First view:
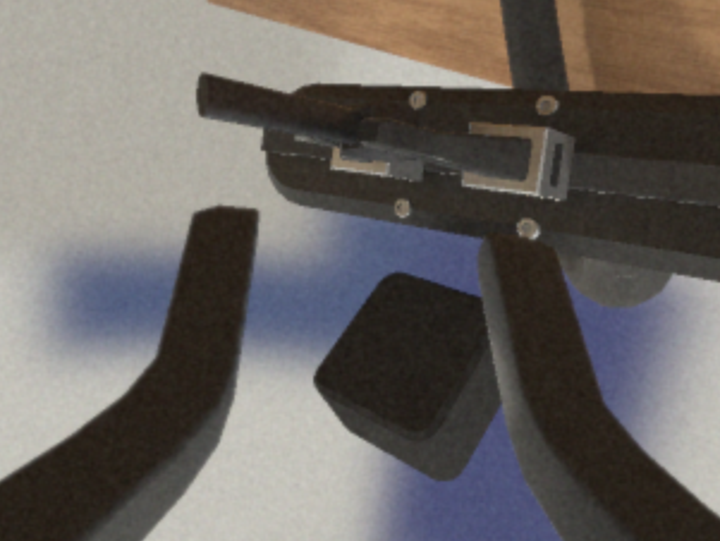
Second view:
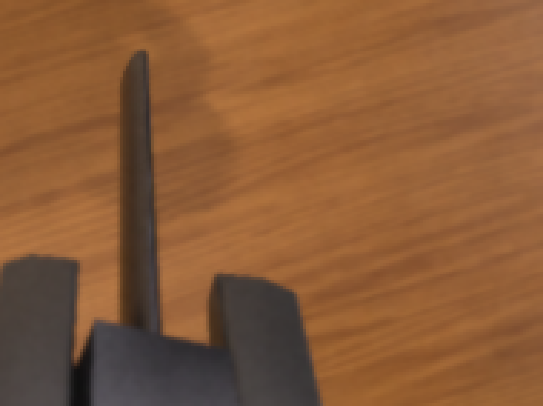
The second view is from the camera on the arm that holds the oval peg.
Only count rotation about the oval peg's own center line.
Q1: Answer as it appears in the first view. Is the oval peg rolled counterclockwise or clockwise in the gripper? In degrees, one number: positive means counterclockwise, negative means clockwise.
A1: 10
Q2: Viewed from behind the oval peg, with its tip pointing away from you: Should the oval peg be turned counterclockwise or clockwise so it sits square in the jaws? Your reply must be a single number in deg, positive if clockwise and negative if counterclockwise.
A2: -10
